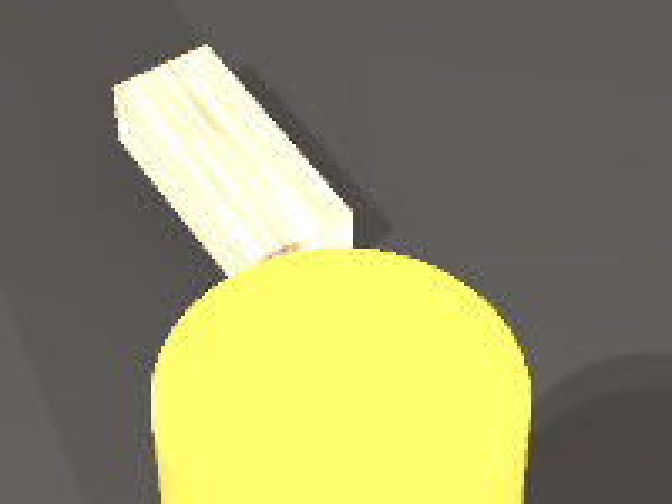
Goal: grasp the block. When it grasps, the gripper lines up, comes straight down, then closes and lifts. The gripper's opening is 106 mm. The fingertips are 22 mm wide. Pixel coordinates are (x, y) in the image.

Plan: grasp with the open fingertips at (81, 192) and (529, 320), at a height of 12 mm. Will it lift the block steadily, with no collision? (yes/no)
no
